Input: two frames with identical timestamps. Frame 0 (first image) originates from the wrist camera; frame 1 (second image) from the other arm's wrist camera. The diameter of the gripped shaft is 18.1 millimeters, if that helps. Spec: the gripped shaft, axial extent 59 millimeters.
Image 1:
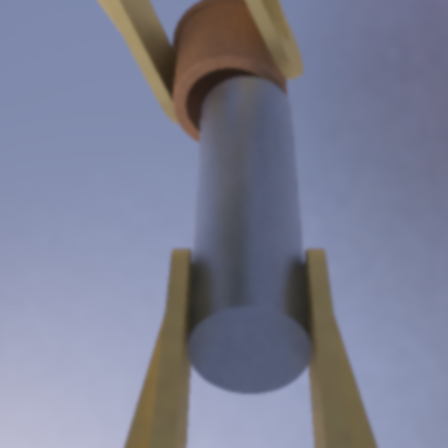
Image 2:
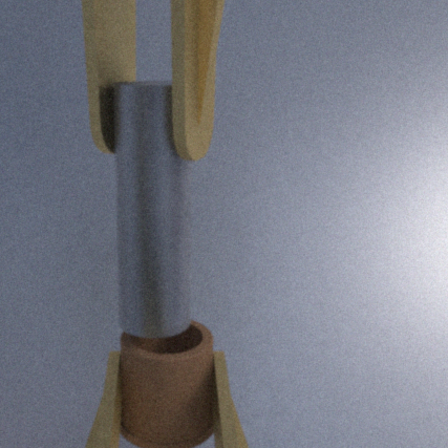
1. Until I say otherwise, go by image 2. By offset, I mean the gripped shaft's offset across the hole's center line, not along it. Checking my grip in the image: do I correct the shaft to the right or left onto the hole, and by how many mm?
Right, 3 mm

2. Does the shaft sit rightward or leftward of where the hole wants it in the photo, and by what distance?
Leftward, 3 mm

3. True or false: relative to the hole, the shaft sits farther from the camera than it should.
True
